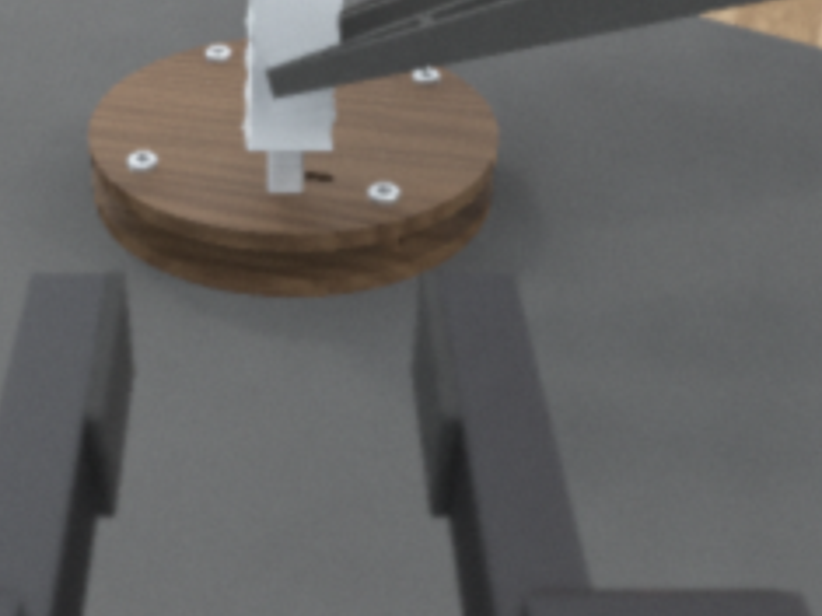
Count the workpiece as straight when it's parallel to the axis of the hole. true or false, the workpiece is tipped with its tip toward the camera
true
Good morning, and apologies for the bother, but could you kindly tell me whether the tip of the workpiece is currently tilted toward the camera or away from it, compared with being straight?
Toward
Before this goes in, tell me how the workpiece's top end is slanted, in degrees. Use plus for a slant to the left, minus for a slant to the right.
-2°
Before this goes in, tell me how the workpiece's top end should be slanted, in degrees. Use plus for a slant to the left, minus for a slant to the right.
+2°
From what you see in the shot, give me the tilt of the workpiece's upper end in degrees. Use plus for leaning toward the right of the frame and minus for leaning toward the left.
2°
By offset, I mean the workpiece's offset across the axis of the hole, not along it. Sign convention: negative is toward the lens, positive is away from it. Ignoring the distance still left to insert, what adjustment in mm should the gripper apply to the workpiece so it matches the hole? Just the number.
7.1
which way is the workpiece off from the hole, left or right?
left
